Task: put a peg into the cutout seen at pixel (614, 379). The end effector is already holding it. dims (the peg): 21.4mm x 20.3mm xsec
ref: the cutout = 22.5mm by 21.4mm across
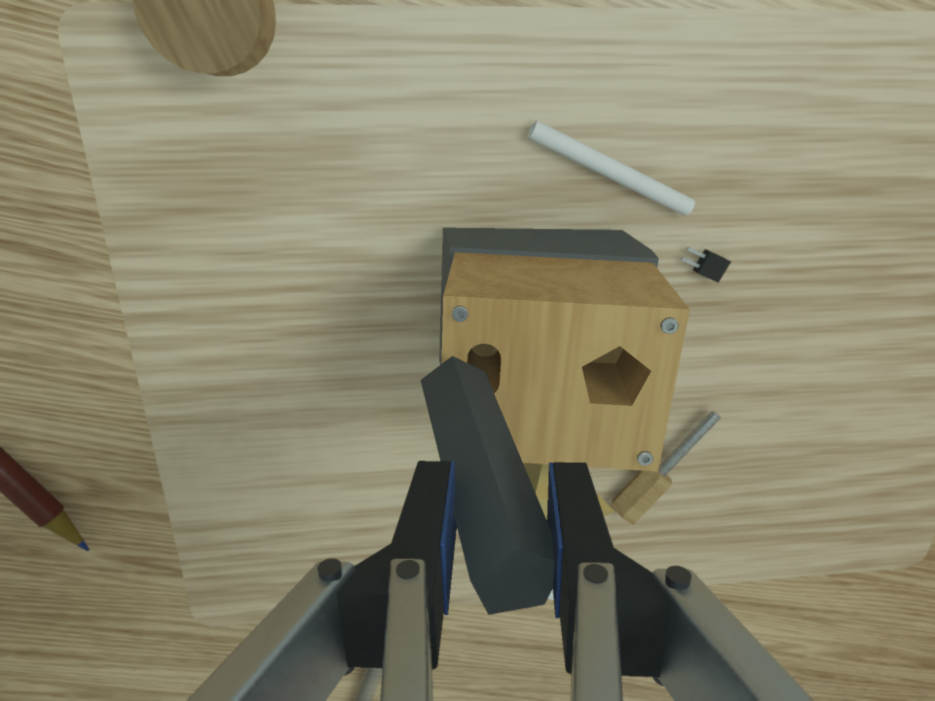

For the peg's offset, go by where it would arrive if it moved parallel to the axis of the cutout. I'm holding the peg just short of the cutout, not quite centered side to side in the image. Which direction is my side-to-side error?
Leftward.

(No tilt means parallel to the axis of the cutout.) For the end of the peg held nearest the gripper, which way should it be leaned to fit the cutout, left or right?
left

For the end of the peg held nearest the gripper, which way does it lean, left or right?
right

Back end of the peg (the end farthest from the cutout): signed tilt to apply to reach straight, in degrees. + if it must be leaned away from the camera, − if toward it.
-9°

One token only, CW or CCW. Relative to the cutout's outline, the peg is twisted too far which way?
CCW

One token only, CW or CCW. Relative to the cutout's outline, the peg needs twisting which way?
CW
